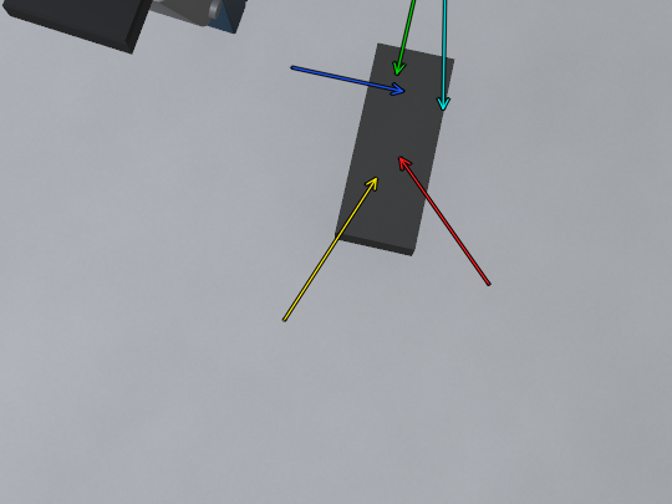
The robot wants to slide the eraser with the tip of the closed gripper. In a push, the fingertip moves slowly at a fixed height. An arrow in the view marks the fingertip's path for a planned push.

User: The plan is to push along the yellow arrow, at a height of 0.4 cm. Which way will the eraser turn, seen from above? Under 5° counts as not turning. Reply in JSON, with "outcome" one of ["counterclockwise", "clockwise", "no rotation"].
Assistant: {"outcome": "no rotation"}
